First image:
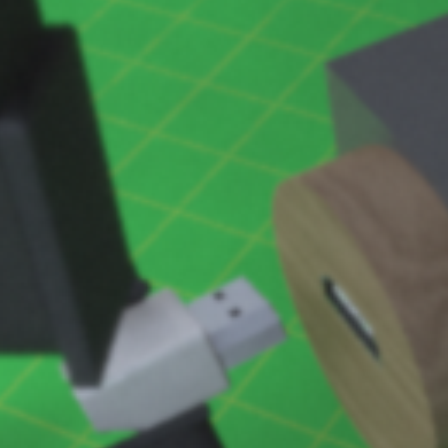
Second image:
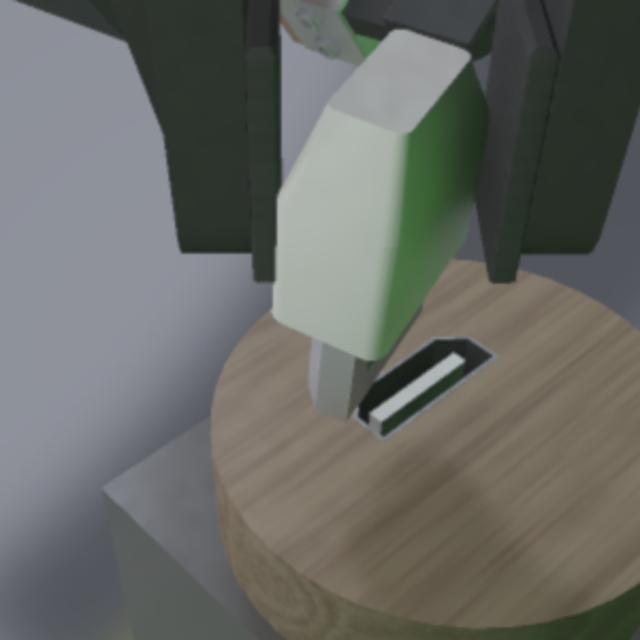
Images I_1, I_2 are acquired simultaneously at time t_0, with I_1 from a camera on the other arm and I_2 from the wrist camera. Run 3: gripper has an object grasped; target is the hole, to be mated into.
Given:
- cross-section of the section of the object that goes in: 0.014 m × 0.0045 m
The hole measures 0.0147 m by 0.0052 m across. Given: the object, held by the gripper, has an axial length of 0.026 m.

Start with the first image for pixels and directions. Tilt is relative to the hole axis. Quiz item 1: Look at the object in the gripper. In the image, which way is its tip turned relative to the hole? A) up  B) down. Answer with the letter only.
A
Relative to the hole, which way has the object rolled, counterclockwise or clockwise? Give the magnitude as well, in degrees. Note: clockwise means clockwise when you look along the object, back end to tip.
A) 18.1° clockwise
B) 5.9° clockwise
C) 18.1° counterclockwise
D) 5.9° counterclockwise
C
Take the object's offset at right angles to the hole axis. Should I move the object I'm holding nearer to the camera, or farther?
I should move it nearer.
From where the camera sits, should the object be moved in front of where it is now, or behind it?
in front
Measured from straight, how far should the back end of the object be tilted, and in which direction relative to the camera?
3.6°, toward the camera
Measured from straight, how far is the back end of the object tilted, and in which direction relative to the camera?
3.6°, away from the camera
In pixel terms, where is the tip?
(263, 303)
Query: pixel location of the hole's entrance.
(350, 315)
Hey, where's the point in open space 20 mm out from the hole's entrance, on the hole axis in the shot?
(207, 381)
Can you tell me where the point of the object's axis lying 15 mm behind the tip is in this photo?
(158, 357)
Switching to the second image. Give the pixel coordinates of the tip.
(360, 356)
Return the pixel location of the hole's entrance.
(419, 380)
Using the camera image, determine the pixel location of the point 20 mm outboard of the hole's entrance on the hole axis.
(441, 199)
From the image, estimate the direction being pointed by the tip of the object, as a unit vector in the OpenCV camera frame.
[-0.04, 0.62, 0.79]
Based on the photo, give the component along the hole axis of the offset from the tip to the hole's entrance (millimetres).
8.3
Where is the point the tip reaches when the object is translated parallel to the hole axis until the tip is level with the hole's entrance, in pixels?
(356, 424)
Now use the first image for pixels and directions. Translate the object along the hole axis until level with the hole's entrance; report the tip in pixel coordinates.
(320, 278)
